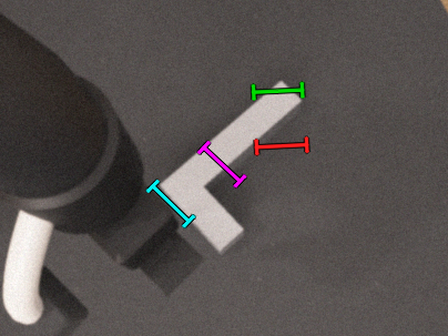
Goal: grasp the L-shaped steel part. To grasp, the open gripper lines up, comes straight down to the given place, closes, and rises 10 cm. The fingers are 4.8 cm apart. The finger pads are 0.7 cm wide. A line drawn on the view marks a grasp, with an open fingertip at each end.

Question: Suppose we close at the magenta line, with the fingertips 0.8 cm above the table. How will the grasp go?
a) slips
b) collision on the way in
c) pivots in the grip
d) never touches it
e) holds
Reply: e
